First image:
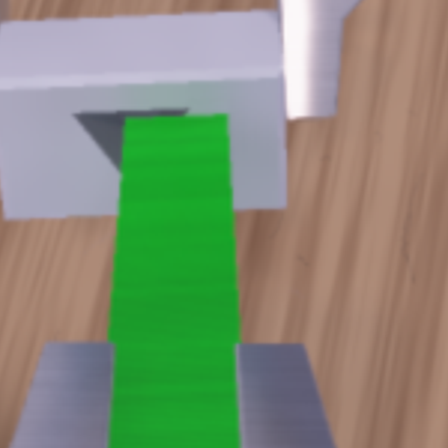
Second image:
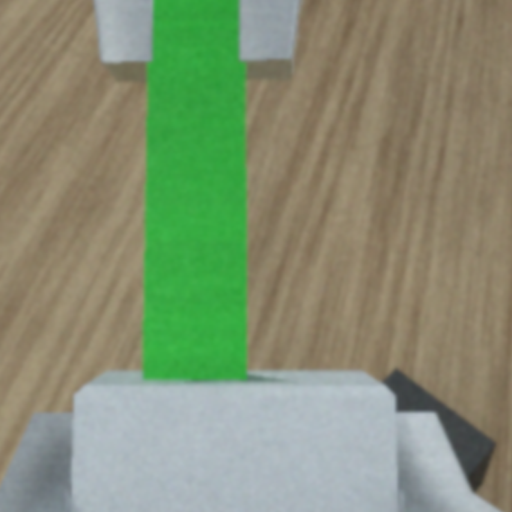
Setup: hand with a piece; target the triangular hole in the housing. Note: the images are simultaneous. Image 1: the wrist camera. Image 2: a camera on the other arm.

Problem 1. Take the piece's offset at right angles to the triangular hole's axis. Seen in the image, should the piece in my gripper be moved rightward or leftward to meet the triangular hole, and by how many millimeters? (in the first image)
Leftward, 6.7 mm
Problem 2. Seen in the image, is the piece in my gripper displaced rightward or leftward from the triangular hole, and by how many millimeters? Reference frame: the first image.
Rightward, 6.7 mm
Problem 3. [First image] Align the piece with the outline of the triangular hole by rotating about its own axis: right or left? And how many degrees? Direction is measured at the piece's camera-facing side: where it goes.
Right, 1°
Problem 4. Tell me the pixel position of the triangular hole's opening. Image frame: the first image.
(132, 139)
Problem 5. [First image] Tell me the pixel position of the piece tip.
(178, 140)
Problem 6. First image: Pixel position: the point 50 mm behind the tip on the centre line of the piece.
(175, 402)
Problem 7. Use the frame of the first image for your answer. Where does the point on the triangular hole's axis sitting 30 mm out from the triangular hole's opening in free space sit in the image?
(123, 276)
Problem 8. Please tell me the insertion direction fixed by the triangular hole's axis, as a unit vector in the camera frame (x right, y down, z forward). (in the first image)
[-0.01, -0.45, 0.90]
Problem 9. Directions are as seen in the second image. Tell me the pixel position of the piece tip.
(195, 377)
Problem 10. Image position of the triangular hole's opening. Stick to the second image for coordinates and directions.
(241, 378)
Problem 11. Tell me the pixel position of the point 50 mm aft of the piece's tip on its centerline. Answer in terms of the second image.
(197, 46)
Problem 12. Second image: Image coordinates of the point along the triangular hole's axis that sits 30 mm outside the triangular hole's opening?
(240, 174)
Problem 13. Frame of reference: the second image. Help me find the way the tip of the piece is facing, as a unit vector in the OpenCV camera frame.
[0.00, 0.99, -0.17]
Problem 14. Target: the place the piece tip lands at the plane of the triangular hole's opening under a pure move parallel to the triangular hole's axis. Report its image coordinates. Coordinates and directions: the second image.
(195, 378)
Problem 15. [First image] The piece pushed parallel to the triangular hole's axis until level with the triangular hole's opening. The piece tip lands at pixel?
(178, 140)
